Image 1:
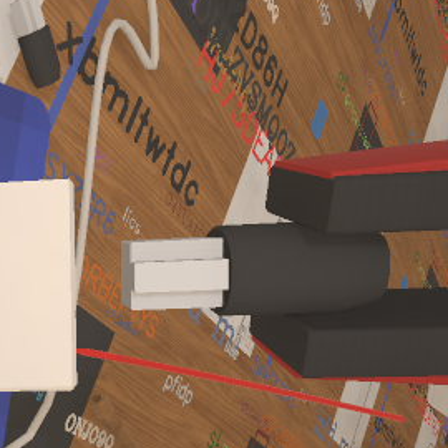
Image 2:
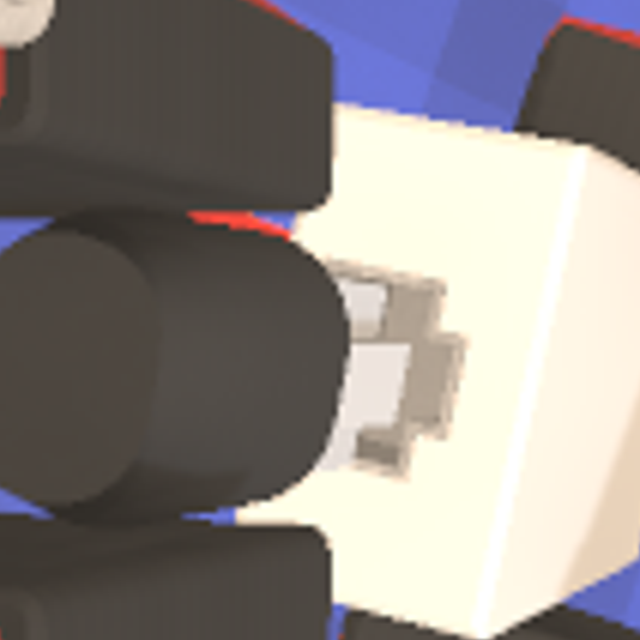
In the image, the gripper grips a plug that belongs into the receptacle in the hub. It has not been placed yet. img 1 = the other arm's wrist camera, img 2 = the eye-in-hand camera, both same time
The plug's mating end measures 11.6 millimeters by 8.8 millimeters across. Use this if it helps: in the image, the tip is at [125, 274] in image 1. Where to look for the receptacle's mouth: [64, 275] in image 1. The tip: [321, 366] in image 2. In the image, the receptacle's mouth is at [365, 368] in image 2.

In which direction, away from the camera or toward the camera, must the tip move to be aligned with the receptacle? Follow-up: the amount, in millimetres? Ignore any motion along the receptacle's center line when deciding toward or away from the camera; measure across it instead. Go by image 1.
away, 0.2 mm
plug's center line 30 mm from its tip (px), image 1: [307, 267]
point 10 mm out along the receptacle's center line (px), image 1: [122, 273]
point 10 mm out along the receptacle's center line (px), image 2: [320, 368]
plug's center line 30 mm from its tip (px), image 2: [134, 367]
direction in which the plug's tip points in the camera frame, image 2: [0.37, -0.03, 0.93]
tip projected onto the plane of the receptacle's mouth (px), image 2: [369, 366]
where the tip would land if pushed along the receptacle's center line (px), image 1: [64, 276]
